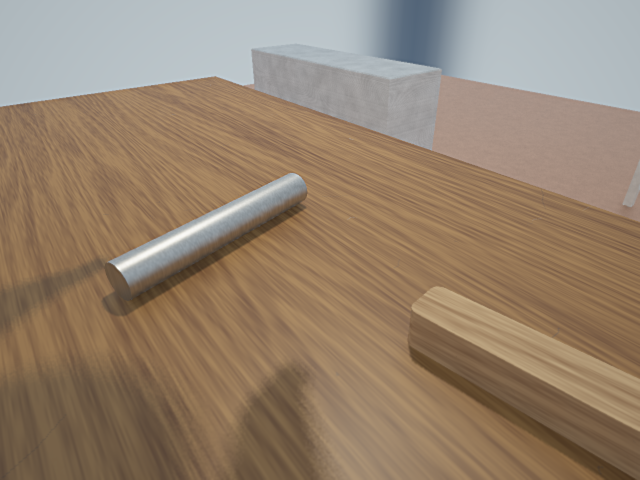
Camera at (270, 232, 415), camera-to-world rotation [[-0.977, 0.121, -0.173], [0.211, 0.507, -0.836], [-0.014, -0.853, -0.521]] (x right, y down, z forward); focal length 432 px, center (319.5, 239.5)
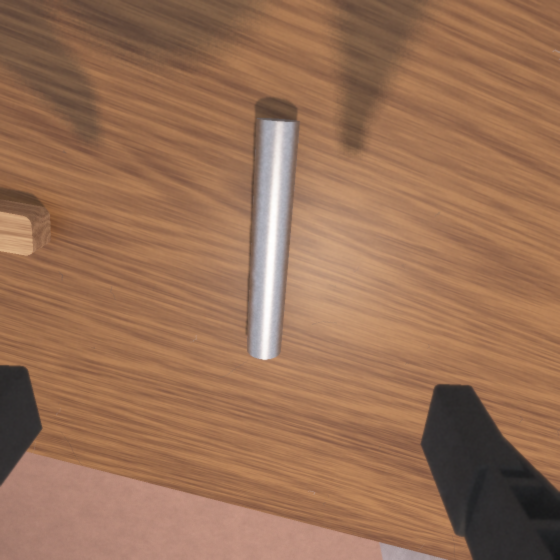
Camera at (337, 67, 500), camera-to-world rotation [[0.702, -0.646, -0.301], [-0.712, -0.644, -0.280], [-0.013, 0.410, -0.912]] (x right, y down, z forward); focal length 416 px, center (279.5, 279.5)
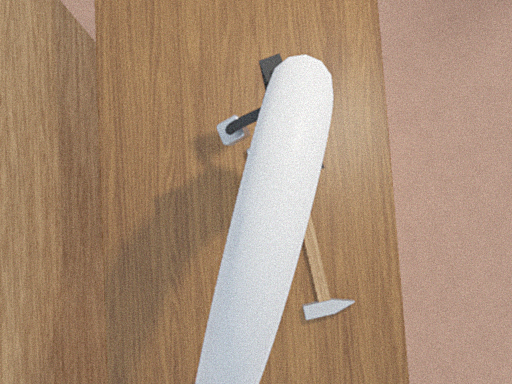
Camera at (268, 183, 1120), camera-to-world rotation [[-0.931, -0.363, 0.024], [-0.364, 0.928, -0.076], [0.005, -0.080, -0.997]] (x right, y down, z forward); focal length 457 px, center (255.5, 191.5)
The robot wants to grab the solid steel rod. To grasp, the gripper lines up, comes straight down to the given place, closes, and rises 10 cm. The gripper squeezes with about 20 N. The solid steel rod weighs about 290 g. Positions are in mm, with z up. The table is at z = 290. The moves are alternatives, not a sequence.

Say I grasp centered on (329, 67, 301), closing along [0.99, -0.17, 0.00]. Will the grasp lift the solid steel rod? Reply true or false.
false

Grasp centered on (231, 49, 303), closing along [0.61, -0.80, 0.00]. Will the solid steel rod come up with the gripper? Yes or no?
No

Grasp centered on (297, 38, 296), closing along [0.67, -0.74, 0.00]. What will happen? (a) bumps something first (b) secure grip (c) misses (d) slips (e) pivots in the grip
b

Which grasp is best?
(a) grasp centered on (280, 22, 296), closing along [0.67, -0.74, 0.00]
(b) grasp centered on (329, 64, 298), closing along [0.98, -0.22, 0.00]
(a)

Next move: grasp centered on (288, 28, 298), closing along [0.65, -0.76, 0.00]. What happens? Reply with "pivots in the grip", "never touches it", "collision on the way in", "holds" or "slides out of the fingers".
holds

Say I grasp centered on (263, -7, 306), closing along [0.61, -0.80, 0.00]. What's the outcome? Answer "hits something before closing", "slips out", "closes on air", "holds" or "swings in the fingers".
slips out

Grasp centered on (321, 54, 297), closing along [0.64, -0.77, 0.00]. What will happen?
It's held firmly, and lifts cleanly.

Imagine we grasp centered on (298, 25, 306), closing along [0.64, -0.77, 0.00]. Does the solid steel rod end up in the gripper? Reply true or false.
false

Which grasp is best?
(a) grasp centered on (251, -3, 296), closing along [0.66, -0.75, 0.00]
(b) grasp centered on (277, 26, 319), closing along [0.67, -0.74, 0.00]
(a)

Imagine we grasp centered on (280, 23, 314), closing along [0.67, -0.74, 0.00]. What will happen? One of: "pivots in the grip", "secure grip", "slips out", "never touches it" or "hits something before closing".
never touches it

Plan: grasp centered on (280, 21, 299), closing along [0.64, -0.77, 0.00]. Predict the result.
It's held firmly, and lifts cleanly.
